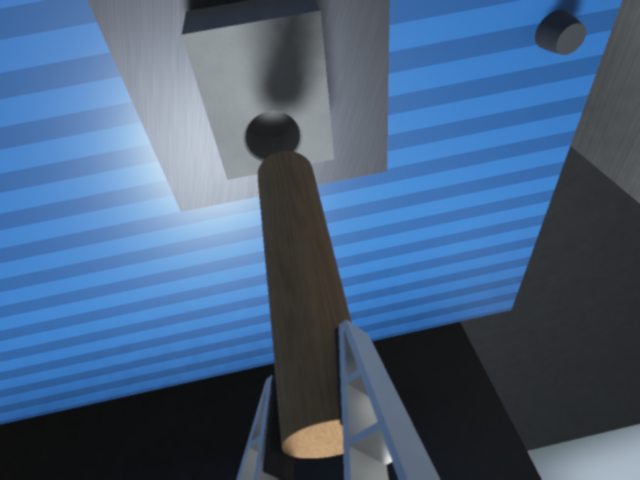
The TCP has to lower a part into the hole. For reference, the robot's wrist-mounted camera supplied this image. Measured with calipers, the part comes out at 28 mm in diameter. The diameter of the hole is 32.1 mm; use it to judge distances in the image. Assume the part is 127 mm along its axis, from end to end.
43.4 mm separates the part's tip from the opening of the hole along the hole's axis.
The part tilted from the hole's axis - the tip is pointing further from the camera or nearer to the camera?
nearer
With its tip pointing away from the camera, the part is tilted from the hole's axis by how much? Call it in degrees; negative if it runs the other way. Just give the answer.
-2
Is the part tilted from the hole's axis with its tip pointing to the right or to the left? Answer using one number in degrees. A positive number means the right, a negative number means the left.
1
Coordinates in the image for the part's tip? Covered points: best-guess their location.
[285, 175]
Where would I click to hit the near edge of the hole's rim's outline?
[267, 112]
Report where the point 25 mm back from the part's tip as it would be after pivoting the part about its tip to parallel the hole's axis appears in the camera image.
[292, 206]
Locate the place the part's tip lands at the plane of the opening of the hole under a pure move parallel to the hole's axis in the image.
[276, 132]
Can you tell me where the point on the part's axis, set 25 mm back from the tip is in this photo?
[291, 207]
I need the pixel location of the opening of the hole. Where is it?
[273, 137]
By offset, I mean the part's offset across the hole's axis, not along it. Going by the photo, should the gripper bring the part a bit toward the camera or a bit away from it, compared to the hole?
A bit away from the camera, 3.3 mm.
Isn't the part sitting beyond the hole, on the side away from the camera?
No
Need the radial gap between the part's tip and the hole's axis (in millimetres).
4.0 mm
